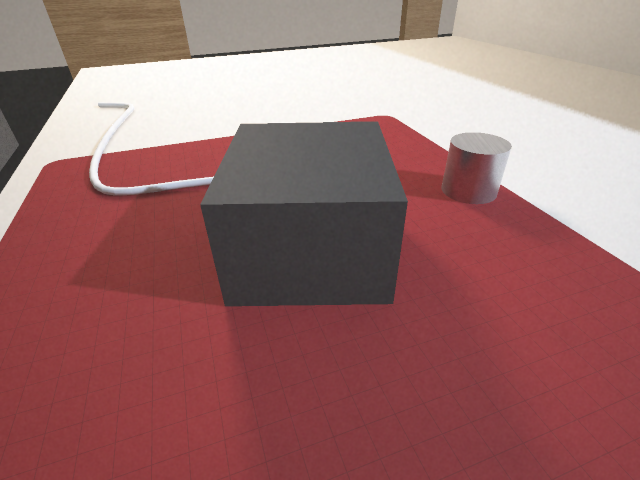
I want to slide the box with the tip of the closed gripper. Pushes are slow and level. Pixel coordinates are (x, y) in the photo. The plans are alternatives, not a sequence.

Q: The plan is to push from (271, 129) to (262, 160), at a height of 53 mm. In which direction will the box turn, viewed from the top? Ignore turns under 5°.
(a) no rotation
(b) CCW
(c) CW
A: b

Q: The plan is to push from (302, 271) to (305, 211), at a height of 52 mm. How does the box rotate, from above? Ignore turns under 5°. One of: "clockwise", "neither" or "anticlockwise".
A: neither
